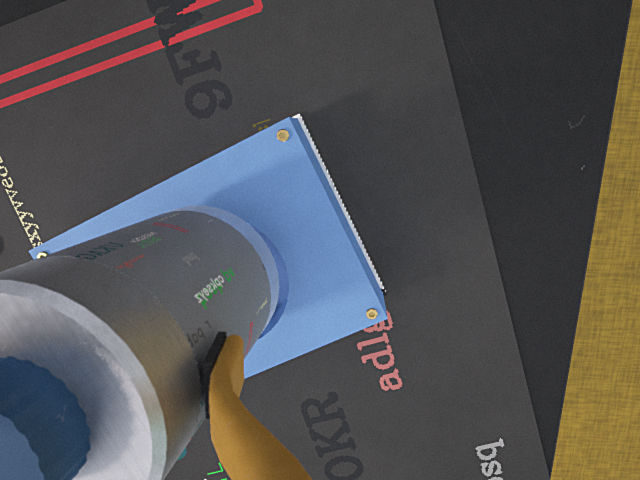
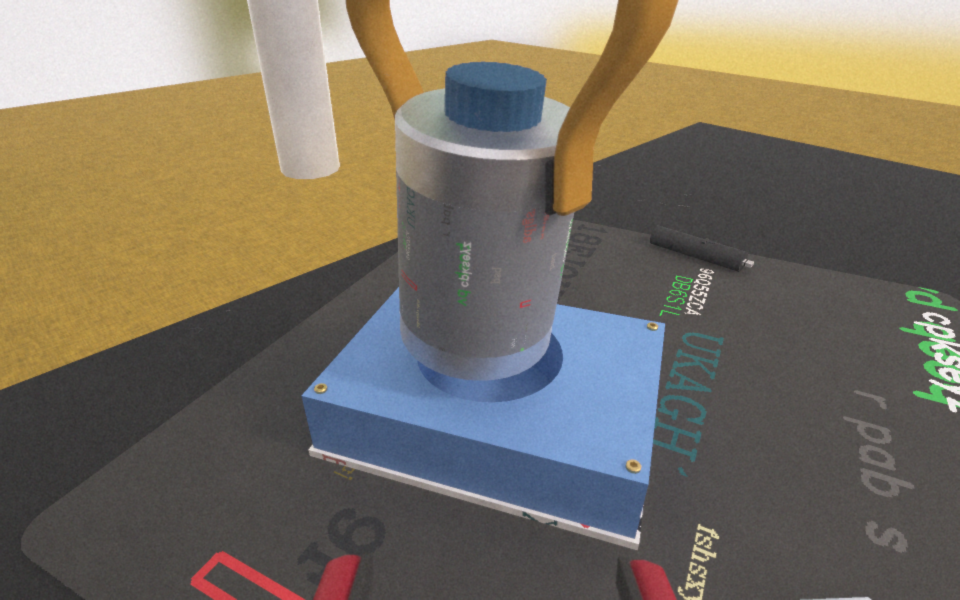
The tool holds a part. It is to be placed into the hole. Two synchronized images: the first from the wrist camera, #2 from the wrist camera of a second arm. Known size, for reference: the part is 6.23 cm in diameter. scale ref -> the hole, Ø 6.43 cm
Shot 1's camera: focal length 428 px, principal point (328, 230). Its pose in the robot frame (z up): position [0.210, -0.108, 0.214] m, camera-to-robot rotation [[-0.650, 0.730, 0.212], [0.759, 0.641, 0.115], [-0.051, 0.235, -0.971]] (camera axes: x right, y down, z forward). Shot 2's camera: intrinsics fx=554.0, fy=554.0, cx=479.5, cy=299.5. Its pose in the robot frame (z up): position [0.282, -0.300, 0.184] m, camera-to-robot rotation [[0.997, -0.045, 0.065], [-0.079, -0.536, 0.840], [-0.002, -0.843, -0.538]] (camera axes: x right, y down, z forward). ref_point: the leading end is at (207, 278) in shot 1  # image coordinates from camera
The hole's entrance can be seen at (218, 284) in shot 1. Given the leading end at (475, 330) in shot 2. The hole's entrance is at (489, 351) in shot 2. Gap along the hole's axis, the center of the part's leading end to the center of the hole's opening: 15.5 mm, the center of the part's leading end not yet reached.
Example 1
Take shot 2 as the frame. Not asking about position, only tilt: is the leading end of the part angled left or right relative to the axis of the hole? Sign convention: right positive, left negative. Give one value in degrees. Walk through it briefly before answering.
Leading end at (475, 330)
50 mm back along its center line: (483, 225)
If it were straight, that would be at (474, 220)
The difference has a component of 9.6 px right
At about 2.73 px/mm, that's 9.6 / 2.73 = 3.5 mm
Its rear end leans asin(3.5 / 50) = 4° that way, so its leading end points left
Final answer: -4
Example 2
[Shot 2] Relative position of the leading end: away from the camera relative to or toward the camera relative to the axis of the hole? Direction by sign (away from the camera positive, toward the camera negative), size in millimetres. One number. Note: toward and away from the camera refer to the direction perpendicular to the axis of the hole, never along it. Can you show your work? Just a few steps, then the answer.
Shot 2: leading end at (475, 330), hole at (489, 351)
Shot 1: leading end at (207, 278), hole at (218, 284)
Let g be the gap along the axis, d the offset away from shot 2's camera, and s the offset to the right in shot 2
s ≈ -6.2 mm
In shot 2 it looks 8.8 mm out along the axis: 0.79 g + 0.61 d + 0.01 s = 8.8
In shot 1 it looks -4.9 mm across the axis (right is positive): 1.0 d - 0.09 s = -4.9
Solving: g = 15.4 mm, d = -5.5 mm
Final answer: -5.5
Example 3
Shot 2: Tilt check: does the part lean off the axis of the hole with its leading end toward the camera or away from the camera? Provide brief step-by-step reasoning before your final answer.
Leading end at (475, 330)
50 mm back along its center line: (483, 225)
If it were straight, that would be at (474, 220)
The difference has a component of 4.5 px toward the camera
At about 1.15 px/mm, that's 4.5 / 1.15 = 3.9 mm
Its rear end leans asin(3.9 / 50) = 4° that way, so its leading end points away from the camera
Final answer: away
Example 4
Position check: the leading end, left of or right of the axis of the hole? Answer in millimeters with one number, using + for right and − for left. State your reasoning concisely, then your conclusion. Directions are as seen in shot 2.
Leading end at (475, 330), hole at (489, 351)
Gap along the axis ≈ 15.5 mm
Pushed straight in, it lands at (475, 359)
Its miss has a component of 14.3 px left
Scale that way ≈ 2.29 px/mm
Offset = 14.3 / 2.29 = 6.2 mm
Final answer: -6.2
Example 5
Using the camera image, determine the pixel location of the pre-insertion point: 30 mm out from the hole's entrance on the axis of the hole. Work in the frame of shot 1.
(195, 311)
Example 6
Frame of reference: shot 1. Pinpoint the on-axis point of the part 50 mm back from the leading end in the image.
(136, 334)
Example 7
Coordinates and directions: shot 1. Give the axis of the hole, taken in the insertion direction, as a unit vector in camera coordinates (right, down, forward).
[0.05, -0.24, 0.97]
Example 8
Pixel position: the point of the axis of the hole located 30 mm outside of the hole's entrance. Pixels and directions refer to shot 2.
(490, 294)
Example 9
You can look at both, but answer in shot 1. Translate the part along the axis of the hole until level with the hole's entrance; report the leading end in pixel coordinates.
(218, 266)
